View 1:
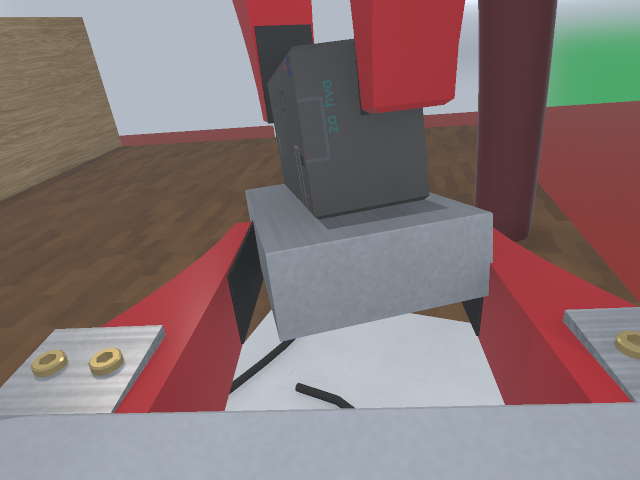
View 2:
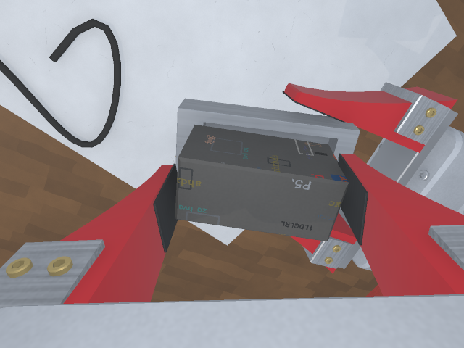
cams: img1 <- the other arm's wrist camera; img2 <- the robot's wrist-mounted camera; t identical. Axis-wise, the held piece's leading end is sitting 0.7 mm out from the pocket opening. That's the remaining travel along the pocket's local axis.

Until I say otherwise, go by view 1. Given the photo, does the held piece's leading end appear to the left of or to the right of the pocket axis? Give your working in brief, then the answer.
Leading end at [341, 191], pocket at [350, 196]
Gap along the axis ≈ 0.7 mm
Pushed straight in, it lands at [341, 194]
Its miss has a component of 7.9 px to the left
Scale that way ≈ 3.99 px/mm
Offset = 7.9 / 3.99 = 2.0 mm
Answer: Left
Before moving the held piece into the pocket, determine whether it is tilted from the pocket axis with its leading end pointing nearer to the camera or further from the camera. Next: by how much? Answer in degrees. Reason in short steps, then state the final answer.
If it were straight, the held piece would be seen about 79° from end-on
It's seen about 80° from end-on
Its rear end leans 80 - 79 = 1° further from the camera, so its leading end points nearer to the camera
Answer: 1° nearer
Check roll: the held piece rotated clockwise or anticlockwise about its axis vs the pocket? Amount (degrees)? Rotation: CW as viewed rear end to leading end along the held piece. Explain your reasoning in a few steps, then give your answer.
Across its leading end, its midline runs from [299, 199] to [382, 184]
Matched to the pocket, that would run from [300, 199] to [381, 184]
So it's rolled about 1° clockwise
Answer: 1° clockwise
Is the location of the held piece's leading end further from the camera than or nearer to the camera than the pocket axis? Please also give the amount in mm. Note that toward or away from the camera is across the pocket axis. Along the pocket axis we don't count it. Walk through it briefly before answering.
View 1: leading end at [341, 191], pocket at [350, 196]
View 2: leading end at [256, 160], pocket at [265, 158]
Let g be the gap along the axis, d the offset away from view 1's camera, and s the offset to the right in view 1
s ≈ -2.0 mm
In view 1 it looks 1.4 mm out along the axis: 0.98 g + 0.19 d = 1.4
In view 2 it looks -3.8 mm across the axis (right is positive): -0.86 d + 0.51 s = -3.8
Solving: g = 0.8 mm, d = 3.2 mm
Answer: 3.2 mm further
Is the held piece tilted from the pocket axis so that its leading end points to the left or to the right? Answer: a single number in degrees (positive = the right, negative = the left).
1
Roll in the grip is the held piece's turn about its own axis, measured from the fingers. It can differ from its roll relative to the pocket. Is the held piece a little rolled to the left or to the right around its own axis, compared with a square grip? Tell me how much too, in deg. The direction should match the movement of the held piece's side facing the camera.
13° left
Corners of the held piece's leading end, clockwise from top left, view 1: [287, 186], [355, 174], [424, 199], [319, 219]
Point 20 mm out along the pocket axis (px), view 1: [341, 112]
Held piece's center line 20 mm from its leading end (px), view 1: [330, 110]
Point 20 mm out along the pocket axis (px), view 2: [268, 181]
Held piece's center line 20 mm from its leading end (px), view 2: [257, 185]
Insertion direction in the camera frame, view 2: [0.05, -0.45, 0.89]
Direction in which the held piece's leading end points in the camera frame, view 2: [0.06, -0.47, 0.88]
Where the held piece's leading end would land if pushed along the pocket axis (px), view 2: [256, 159]
